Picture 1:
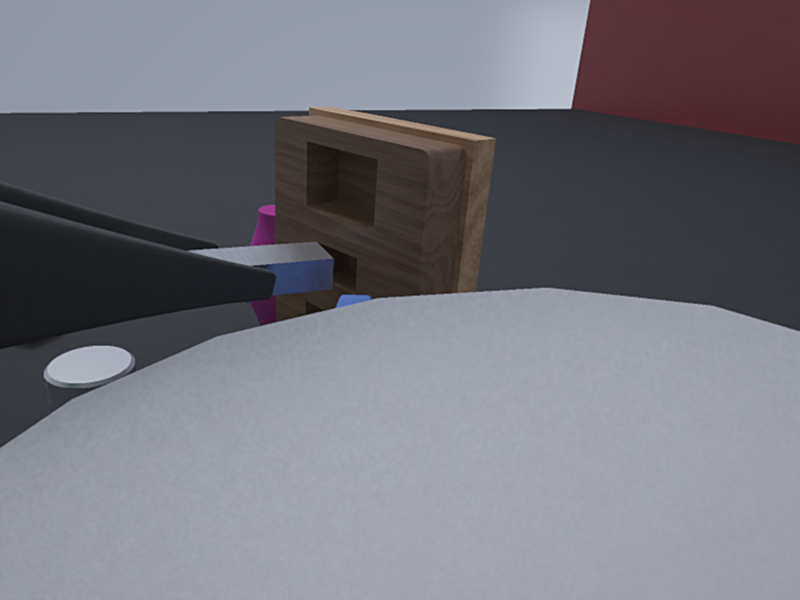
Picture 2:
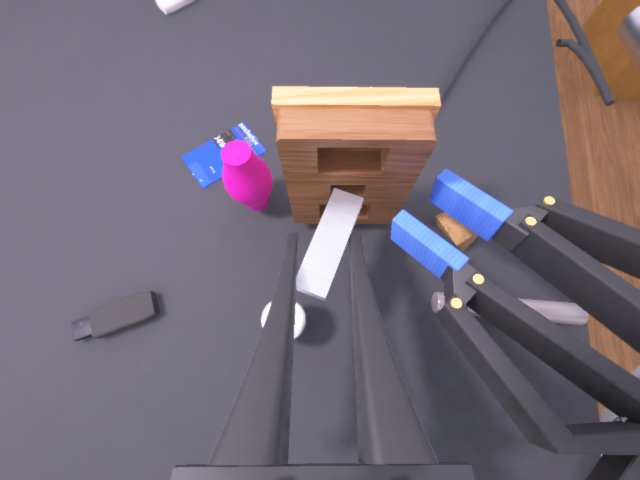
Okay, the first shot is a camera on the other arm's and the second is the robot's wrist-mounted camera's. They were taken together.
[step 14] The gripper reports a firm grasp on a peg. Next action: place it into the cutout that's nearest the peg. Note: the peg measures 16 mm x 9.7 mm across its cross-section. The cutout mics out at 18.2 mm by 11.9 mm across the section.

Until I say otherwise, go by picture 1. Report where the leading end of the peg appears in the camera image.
(324, 264)
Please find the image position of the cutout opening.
(336, 268)
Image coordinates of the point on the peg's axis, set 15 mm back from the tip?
(275, 269)
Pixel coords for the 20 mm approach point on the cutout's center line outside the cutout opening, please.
(284, 282)
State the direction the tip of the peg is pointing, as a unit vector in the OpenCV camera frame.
[0.90, -0.11, 0.42]
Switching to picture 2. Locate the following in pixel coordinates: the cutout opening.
(347, 190)
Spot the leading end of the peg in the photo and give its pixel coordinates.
(348, 197)
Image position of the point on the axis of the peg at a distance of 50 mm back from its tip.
(312, 285)
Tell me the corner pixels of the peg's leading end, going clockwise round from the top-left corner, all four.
(334, 187), (363, 198), (361, 206), (333, 196)
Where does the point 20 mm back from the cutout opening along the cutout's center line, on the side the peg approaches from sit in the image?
(348, 225)
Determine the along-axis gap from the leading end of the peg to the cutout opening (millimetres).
5.3 mm
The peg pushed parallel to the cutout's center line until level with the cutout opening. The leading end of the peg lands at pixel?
(348, 188)
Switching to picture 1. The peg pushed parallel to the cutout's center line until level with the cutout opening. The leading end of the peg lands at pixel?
(337, 261)
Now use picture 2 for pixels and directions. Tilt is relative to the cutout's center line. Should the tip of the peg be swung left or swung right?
It should be swung left.
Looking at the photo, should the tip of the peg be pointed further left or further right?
It should be pointed further left.
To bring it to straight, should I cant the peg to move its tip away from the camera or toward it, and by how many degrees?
Tip toward the camera, 2°
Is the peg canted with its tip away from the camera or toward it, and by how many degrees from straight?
Tip away from the camera, 2°
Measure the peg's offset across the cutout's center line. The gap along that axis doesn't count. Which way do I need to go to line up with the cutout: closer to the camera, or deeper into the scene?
Deeper into the scene.
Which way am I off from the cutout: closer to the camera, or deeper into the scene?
Closer to the camera.
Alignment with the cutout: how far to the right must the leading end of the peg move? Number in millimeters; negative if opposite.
-0.4
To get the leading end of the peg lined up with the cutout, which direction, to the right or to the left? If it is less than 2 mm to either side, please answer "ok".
ok
